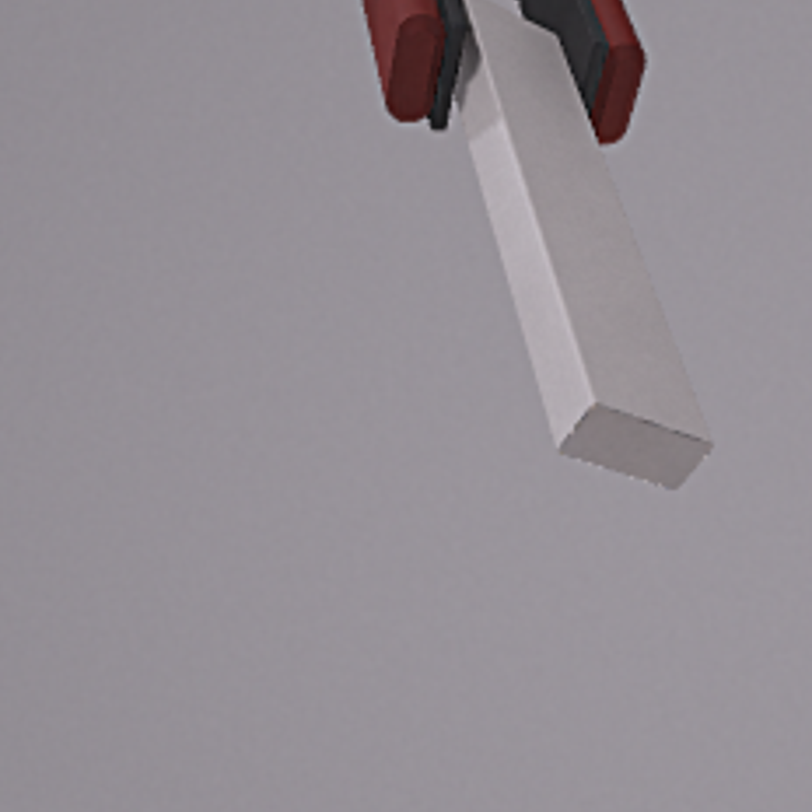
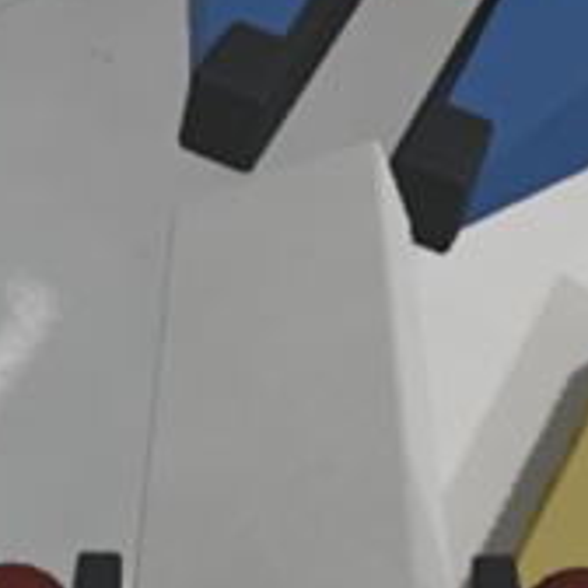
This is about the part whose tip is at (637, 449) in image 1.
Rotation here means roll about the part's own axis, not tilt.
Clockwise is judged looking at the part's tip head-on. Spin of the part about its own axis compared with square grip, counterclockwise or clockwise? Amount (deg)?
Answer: 20° clockwise
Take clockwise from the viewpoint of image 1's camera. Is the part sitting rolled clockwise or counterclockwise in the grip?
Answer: clockwise
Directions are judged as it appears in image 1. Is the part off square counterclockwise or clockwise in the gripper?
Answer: clockwise
